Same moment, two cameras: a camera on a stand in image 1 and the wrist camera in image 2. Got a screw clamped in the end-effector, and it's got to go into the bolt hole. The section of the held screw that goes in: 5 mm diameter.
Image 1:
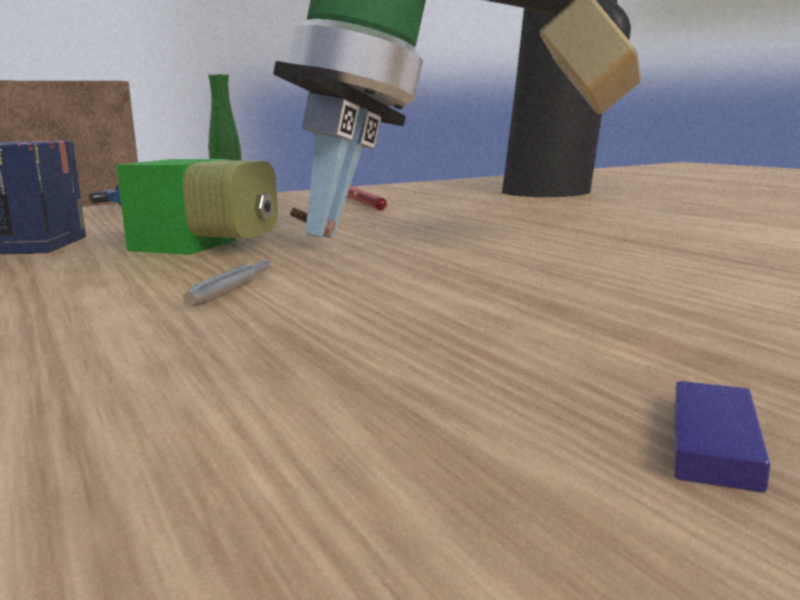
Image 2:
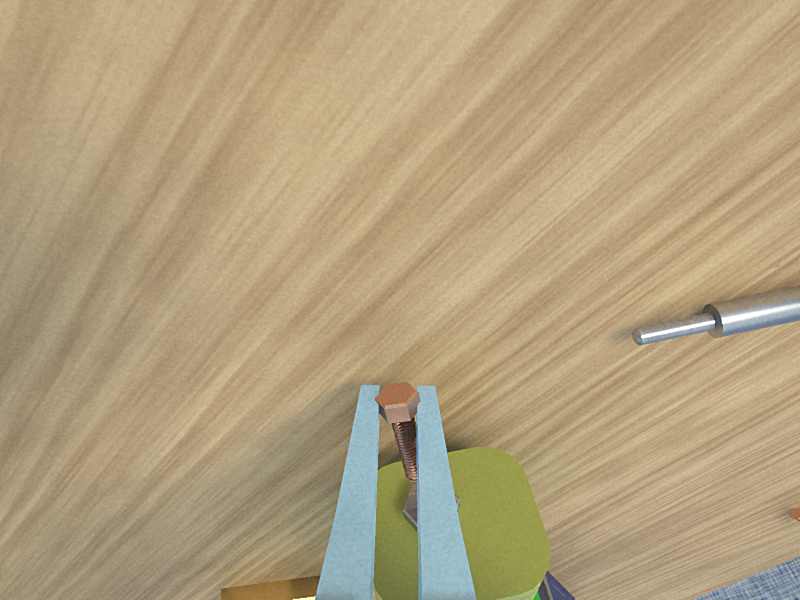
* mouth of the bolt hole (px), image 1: (267, 206)
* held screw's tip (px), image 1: (291, 211)
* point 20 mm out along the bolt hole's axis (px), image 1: (303, 207)
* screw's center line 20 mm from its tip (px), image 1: (328, 227)
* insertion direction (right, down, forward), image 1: [-0.94, -0.07, 0.33]
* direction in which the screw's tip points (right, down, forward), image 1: [-0.91, -0.40, 0.11]
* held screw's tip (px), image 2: (416, 474)
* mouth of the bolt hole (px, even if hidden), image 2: (431, 504)
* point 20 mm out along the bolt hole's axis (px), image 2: (433, 465)
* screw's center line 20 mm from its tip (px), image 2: (398, 402)
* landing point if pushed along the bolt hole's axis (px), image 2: (417, 496)
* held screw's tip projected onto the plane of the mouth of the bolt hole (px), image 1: (270, 210)
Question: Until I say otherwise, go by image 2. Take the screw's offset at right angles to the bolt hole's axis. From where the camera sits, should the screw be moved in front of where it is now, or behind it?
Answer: in front
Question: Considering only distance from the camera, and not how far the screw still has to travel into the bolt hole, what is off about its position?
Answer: It is too far from the camera
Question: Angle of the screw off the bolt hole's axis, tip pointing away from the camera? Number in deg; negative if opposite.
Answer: -21
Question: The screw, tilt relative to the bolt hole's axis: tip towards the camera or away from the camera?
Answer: towards
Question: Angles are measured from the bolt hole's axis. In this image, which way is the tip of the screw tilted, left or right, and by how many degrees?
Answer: Right, 11 degrees
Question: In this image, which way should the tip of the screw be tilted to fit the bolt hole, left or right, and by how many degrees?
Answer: Left, 11 degrees
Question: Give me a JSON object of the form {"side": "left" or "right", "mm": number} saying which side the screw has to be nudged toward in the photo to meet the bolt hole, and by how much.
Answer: {"side": "right", "mm": 3.4}
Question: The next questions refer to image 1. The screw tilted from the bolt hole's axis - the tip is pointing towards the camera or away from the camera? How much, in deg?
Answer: towards, 10 degrees
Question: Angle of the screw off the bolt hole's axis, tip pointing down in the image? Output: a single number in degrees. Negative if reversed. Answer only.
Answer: -21
